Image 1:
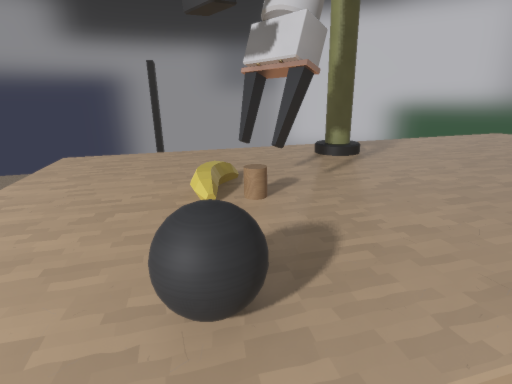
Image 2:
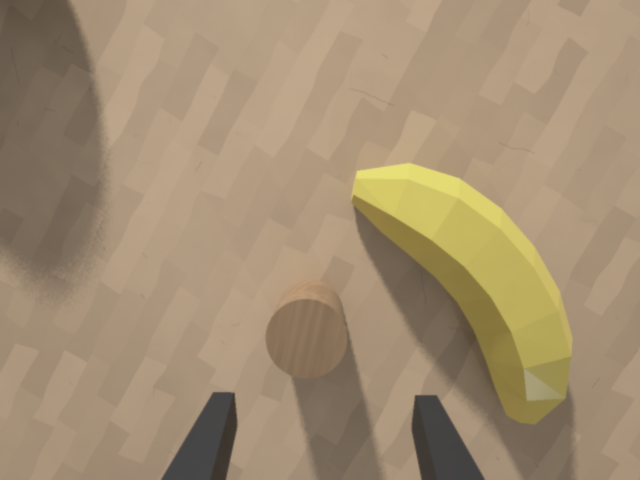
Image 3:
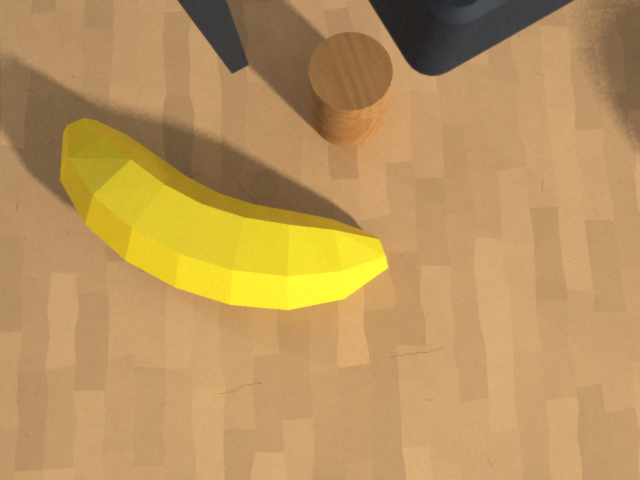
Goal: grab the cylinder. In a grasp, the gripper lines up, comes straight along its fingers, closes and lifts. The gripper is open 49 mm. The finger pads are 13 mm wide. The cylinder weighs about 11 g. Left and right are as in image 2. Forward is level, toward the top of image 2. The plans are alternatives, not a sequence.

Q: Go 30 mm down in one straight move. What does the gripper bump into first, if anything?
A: Nothing

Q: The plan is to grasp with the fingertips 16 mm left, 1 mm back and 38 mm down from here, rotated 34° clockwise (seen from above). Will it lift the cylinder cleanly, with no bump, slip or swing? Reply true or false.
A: false

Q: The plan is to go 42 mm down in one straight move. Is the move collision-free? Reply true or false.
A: true

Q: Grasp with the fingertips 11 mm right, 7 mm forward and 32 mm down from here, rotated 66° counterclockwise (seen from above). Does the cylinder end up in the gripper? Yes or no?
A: No

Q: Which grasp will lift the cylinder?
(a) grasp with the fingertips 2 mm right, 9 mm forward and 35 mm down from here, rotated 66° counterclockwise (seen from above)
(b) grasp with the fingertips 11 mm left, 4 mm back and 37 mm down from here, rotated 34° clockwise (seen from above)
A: (a)

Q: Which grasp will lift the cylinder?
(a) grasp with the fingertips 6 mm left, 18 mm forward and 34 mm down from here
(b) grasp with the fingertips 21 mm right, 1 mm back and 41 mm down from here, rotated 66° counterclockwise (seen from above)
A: (a)

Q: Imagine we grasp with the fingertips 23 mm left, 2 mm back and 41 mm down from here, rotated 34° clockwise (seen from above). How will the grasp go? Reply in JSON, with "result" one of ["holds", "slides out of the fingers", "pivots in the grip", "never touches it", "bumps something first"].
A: {"result": "never touches it"}

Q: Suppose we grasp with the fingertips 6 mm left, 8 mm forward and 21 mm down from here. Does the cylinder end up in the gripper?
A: No
